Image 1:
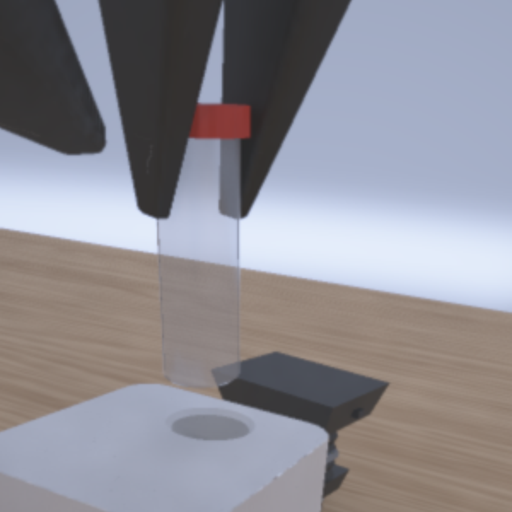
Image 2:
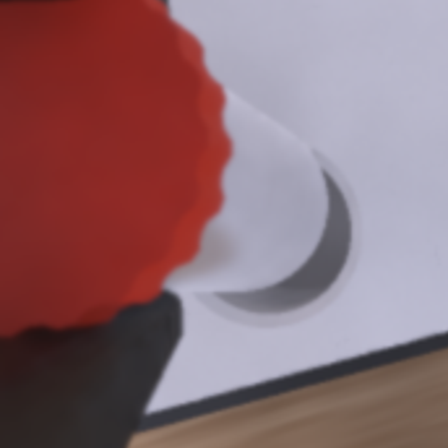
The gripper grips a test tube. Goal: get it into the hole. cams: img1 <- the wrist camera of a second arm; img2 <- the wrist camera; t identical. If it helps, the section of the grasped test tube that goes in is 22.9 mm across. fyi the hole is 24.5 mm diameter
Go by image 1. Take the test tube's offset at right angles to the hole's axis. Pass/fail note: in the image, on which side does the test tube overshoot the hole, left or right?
Left

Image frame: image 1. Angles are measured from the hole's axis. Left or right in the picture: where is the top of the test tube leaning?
Left

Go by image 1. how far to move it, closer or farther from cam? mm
farther, 3 mm

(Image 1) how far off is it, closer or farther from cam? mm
closer, 3 mm

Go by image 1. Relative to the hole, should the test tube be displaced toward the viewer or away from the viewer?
Away from the viewer

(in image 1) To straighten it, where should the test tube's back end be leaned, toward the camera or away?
It should be leaned away from the camera.

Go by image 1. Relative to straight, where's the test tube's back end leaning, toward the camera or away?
It's leaning toward the camera.

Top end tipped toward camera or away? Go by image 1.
toward
